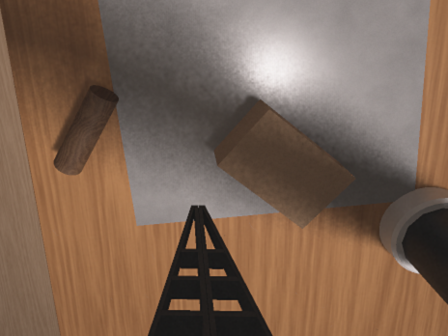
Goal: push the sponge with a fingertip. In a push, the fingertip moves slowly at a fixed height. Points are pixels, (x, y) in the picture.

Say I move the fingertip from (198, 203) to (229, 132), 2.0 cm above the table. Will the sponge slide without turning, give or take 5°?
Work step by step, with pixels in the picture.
In the picture, it goes mostly up.
The center of mass is at (281, 163).
The push's line passes left of the center of mass.
Pushing up, left of the center of mass, turns it clockwise.
Answer: No
